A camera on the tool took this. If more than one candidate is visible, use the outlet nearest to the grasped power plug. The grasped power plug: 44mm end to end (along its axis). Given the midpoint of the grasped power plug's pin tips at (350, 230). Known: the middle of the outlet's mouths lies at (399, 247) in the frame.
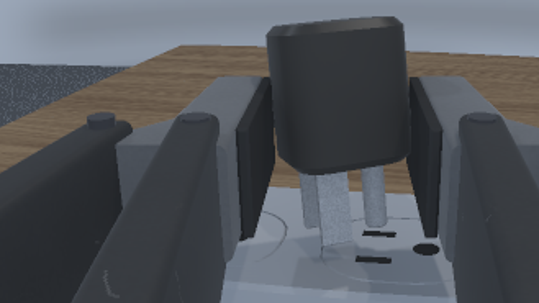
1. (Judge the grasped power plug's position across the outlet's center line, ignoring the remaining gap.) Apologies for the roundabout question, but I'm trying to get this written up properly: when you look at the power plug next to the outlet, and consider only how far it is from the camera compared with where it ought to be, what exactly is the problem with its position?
It's too close to the camera
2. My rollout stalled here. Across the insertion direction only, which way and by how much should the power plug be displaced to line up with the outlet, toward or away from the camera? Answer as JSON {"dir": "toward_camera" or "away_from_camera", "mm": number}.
{"dir": "away_from_camera", "mm": 3.0}
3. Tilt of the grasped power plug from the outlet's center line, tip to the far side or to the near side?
near side
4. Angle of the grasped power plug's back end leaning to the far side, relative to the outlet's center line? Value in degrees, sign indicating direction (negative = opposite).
6.4
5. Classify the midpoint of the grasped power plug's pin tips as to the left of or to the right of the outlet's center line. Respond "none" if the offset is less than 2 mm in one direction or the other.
left
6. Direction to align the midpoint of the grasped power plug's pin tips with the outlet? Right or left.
right
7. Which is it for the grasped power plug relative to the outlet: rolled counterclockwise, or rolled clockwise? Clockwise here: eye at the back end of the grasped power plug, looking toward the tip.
counterclockwise
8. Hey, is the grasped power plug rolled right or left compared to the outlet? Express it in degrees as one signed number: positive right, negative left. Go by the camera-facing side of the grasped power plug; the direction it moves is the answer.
27.4
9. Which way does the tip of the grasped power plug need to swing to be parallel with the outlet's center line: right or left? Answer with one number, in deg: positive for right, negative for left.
-5.2
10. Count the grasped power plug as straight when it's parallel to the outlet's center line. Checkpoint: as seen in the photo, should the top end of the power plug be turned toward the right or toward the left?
right
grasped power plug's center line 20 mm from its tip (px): (342, 138)
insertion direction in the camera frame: [0.00, 0.96, 0.27]
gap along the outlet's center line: 0.0056 m
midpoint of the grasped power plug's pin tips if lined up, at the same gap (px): (400, 224)
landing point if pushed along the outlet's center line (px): (350, 253)
